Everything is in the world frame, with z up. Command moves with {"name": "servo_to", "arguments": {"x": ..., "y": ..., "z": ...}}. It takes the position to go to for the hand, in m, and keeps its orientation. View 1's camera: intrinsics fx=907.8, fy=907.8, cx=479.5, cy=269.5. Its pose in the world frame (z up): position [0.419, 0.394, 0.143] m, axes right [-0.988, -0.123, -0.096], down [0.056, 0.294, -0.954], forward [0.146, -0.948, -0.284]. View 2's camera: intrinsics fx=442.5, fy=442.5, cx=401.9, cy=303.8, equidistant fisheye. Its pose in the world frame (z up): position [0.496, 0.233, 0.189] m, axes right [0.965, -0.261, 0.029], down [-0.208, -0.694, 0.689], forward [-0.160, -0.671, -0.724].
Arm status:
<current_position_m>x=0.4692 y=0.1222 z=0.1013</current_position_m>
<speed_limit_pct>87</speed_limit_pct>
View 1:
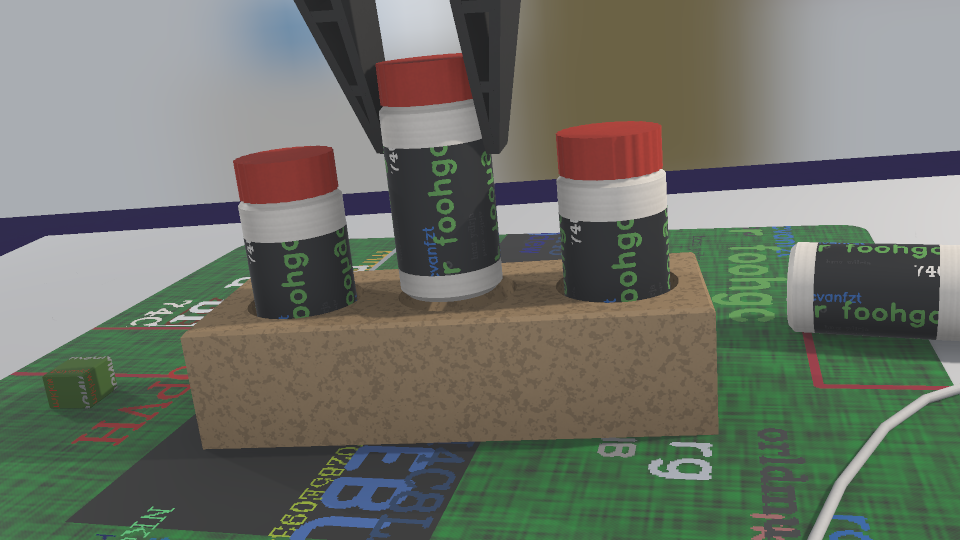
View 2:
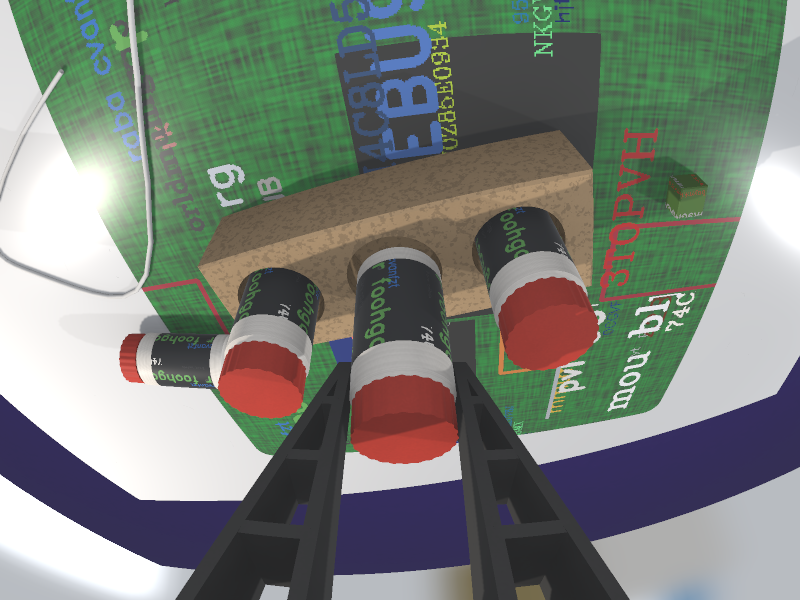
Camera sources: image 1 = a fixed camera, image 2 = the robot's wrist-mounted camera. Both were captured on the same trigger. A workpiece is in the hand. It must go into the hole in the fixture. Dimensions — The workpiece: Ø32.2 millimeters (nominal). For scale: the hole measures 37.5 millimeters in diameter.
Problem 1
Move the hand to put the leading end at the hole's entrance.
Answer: {"name": "servo_to", "arguments": {"x": 0.4676, "y": 0.1226, "z": 0.1001}}
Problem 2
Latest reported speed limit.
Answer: 87%
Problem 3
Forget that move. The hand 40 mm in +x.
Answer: {"name": "servo_to", "arguments": {"x": 0.5092, "y": 0.1222, "z": 0.1013}}
